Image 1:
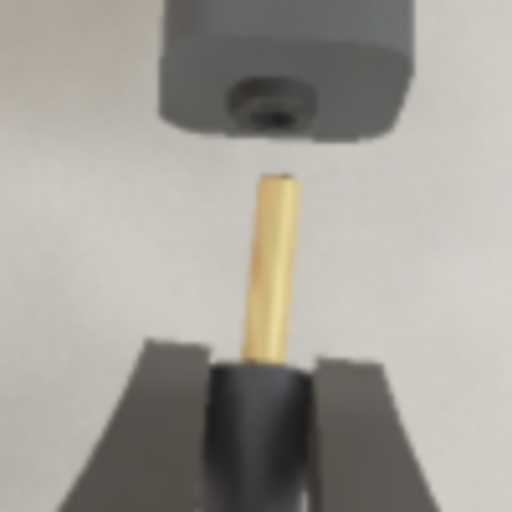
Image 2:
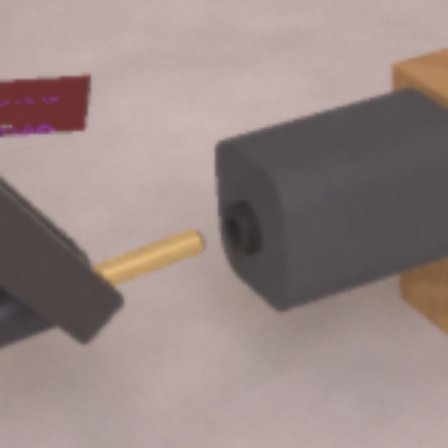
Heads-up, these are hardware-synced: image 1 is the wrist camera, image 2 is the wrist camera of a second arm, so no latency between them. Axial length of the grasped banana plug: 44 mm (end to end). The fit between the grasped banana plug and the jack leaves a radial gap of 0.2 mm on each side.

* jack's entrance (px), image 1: [272, 119]
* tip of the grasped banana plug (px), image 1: [279, 177]
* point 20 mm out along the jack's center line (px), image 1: [264, 324]
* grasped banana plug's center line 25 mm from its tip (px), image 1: [254, 448]
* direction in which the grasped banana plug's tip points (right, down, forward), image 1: [0.11, -0.96, 0.25]
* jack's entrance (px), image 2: [234, 231]
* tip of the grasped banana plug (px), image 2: [200, 239]
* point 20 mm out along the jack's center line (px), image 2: [115, 268]
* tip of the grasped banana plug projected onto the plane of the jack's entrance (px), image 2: [236, 228]
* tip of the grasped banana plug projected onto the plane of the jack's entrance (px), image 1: [282, 115]
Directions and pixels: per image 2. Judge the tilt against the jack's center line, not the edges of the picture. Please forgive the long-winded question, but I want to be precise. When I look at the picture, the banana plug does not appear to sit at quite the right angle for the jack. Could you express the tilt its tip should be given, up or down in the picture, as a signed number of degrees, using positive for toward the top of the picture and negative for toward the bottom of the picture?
-3.5°
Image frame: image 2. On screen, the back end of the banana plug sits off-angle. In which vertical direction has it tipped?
Down
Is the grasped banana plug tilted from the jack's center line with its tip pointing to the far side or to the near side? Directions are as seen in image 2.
near side
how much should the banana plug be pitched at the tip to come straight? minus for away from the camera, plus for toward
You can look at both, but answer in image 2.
-5.2°
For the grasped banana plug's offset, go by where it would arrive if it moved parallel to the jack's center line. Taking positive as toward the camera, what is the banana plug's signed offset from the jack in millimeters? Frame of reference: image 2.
+1.2 mm
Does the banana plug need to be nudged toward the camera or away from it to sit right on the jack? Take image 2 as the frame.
Away from it
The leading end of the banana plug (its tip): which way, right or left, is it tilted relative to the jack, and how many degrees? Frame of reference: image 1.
Right, 3.1°
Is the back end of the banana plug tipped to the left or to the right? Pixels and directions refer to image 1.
left
